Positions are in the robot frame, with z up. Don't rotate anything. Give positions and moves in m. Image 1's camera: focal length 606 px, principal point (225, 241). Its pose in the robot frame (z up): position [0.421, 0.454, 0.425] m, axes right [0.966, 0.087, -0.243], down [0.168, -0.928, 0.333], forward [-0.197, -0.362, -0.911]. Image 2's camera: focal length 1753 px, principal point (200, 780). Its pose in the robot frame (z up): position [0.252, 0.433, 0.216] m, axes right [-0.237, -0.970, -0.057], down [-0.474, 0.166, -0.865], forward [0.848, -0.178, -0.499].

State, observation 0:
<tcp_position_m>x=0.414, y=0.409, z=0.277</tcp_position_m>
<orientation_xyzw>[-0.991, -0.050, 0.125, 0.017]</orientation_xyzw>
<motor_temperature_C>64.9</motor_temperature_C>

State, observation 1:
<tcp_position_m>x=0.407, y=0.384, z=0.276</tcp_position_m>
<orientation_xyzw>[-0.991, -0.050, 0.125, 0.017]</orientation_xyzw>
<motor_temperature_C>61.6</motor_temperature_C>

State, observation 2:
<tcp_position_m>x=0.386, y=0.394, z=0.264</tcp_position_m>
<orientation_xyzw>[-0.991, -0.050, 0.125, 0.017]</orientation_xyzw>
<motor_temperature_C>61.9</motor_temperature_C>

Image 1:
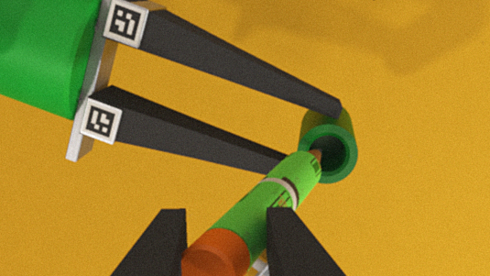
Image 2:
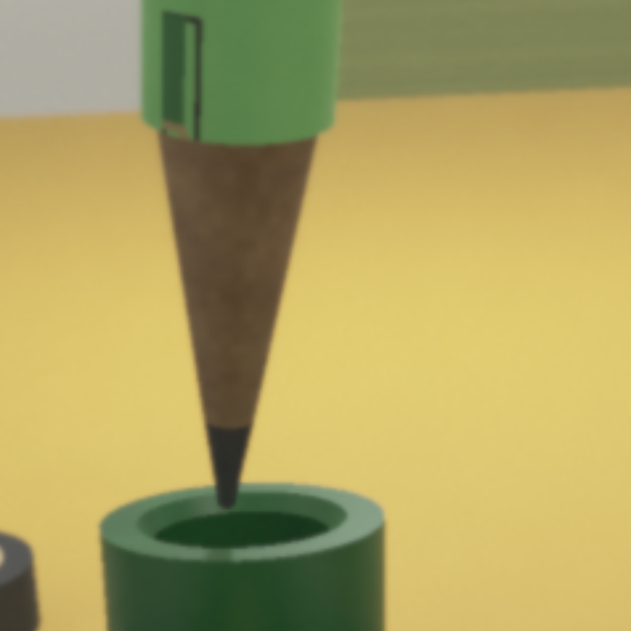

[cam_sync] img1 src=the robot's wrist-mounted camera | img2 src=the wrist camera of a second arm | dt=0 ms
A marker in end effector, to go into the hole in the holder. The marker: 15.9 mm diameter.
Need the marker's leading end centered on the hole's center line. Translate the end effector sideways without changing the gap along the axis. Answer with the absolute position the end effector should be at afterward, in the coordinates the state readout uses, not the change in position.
x=0.390, y=0.392, z=0.264

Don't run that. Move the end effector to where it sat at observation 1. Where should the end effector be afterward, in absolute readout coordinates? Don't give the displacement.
x=0.407, y=0.384, z=0.276

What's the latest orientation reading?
[-0.991, -0.050, 0.125, 0.017]
